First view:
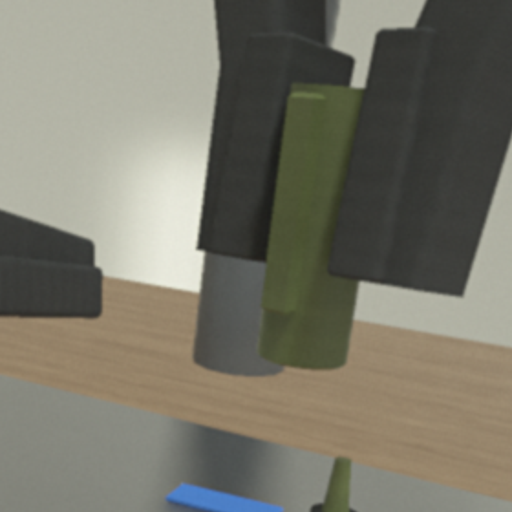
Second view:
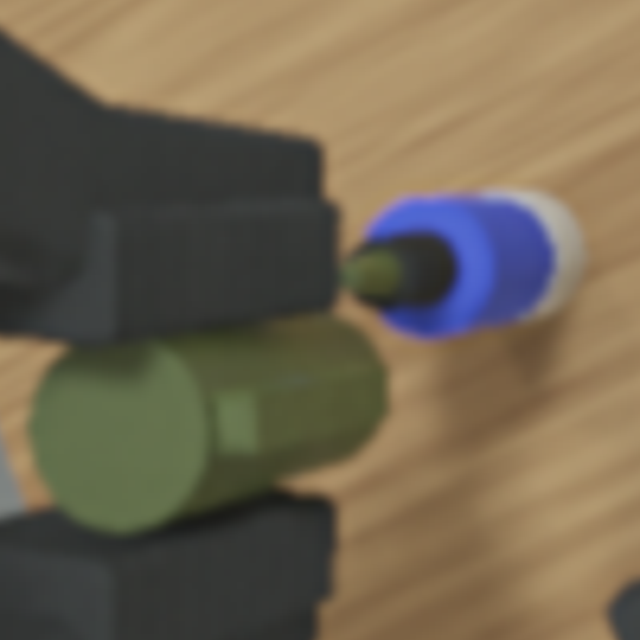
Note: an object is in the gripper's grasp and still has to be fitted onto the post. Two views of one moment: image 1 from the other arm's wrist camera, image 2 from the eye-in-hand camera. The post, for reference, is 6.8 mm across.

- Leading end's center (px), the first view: [301, 358]
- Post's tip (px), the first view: [343, 459]
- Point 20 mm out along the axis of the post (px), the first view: [367, 301]
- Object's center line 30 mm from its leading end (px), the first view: [336, 113]
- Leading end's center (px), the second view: [314, 389]
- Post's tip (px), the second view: [349, 277]
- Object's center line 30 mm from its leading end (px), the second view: [137, 426]
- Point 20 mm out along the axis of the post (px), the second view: [246, 291]
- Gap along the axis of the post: 11 mm
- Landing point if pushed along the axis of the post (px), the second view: [369, 375]
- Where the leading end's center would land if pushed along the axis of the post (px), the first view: [289, 444]
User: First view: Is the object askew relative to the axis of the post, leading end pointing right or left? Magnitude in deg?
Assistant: 0 deg
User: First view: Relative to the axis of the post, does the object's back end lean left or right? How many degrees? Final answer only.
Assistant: 0 deg
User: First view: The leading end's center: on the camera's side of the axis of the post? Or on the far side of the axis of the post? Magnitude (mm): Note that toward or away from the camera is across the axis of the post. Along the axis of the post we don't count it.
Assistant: Far side, 3 mm
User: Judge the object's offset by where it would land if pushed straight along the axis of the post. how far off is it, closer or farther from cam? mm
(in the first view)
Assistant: farther, 3 mm
